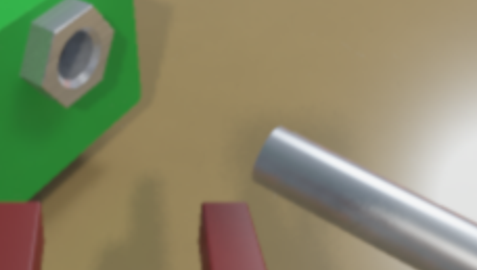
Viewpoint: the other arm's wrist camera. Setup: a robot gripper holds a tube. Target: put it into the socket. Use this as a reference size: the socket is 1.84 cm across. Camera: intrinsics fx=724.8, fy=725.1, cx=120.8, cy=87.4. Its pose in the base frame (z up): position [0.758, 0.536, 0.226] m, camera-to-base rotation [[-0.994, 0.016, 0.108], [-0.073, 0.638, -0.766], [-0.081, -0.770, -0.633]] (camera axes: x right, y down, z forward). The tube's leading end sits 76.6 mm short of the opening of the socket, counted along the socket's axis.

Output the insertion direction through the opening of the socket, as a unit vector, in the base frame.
[0.82, -0.57, 0.00]
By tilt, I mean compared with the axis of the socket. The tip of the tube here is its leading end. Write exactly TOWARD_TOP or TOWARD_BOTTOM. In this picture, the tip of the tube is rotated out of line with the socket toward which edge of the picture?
TOWARD_TOP
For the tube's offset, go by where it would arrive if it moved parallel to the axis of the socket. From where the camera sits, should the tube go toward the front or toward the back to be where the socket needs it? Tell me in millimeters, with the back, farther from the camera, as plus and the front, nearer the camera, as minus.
+2.8 mm
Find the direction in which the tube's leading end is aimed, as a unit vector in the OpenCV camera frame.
[-0.78, -0.41, 0.48]
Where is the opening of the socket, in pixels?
[79, 57]
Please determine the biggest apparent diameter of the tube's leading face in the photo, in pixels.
62 px
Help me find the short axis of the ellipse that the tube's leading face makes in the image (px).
18 px
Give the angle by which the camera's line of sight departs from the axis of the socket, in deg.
54°
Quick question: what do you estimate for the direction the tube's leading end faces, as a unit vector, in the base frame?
[0.82, -0.57, 0.07]
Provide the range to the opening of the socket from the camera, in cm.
25.1 cm
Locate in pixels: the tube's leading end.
[268, 154]
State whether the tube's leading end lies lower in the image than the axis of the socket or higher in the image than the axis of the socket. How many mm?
lower, 3.4 mm
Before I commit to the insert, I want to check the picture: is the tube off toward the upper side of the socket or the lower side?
It's off toward the lower side in the picture.
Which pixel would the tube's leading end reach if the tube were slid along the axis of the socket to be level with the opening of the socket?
[71, 64]
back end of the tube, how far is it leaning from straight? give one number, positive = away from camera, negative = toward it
+3°
